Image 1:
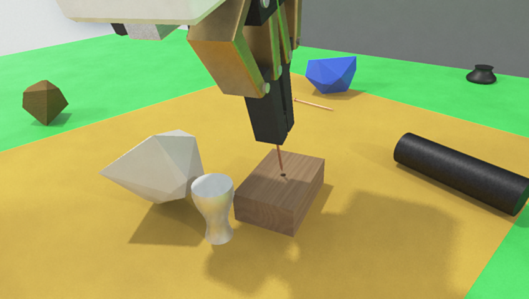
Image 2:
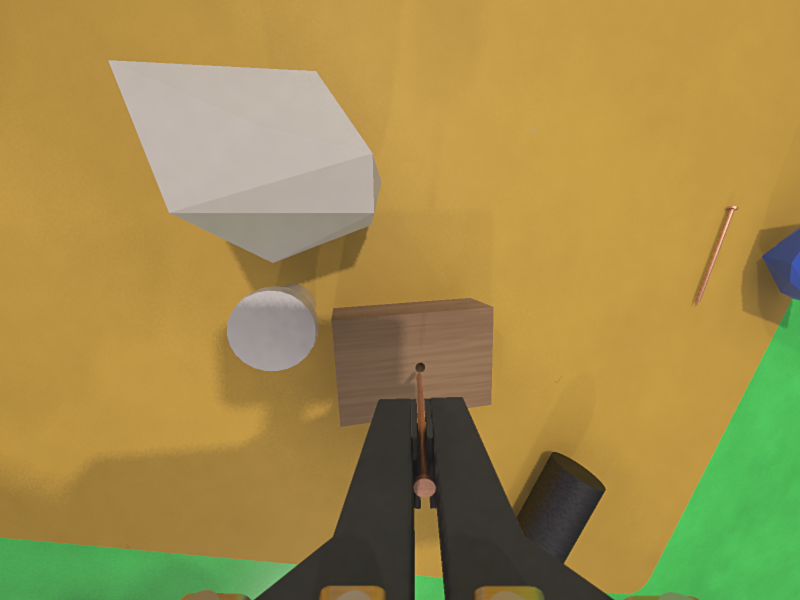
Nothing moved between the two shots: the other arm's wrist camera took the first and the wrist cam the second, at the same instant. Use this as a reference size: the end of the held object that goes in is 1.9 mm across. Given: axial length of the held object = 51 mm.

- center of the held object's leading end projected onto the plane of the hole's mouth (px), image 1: (282, 176)
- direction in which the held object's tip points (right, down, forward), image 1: [0.15, 0.73, 0.67]
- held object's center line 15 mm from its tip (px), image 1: (279, 154)
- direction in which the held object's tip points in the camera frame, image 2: [0.04, -0.18, 0.98]
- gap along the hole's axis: 4.1 mm
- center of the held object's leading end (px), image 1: (282, 170)
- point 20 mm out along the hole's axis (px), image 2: (437, 393)
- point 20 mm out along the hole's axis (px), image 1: (282, 148)
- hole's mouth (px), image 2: (420, 367)
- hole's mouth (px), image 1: (283, 174)
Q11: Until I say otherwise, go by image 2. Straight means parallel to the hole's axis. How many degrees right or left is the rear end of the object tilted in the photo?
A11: 14° left.
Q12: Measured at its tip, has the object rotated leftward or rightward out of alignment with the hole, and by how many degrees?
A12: Rightward, 14°
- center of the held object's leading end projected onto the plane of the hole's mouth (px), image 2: (416, 368)
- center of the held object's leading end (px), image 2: (419, 372)
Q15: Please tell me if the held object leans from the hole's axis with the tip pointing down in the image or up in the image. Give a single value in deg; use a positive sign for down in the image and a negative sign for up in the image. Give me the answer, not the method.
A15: 0
